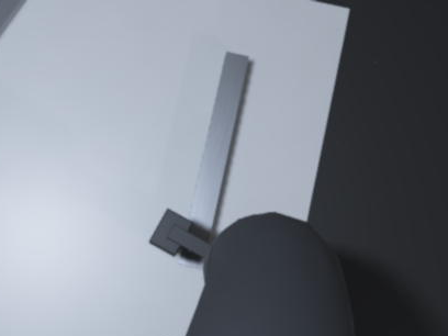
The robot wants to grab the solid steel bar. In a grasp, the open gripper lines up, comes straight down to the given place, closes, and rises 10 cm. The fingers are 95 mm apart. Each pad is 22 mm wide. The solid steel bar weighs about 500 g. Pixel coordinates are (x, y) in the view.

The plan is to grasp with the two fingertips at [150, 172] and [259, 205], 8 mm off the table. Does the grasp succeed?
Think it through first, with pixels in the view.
Way in: clear.
The fingers overlap it by 10 mm from their tips.
Width at the pads: 19 mm
Once gripped, the pads press on it head-on.
Weight: about 500 g
Center of mass: [213, 159], 26 mm horizontally from the middle of where it's gripped
The pads can hold that.
Answer: Yes
